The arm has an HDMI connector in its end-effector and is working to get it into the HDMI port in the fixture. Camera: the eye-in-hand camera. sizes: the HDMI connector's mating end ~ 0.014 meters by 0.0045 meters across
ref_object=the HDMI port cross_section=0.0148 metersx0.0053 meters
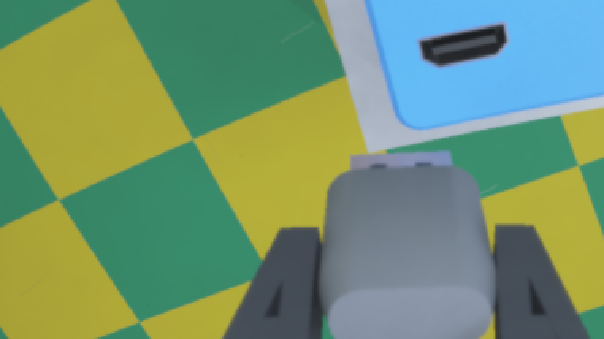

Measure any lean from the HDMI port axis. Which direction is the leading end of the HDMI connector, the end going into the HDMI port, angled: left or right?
left

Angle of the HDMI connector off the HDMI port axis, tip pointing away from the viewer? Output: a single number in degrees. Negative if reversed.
0

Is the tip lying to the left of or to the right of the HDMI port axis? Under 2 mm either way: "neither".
Left

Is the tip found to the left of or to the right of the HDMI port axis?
Left

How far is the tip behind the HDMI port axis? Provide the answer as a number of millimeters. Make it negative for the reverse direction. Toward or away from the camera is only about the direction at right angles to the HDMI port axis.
6.1

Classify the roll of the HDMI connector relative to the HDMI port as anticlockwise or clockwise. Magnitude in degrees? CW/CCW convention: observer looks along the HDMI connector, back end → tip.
Clockwise, 12°

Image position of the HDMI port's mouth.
(464, 46)

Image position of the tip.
(400, 166)

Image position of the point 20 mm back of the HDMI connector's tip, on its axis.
(405, 237)

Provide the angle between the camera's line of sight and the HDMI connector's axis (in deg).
26°

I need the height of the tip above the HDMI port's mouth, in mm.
35.4 mm

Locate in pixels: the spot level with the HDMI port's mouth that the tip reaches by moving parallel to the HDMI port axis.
(407, 78)

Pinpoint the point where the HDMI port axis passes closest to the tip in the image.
(471, 127)
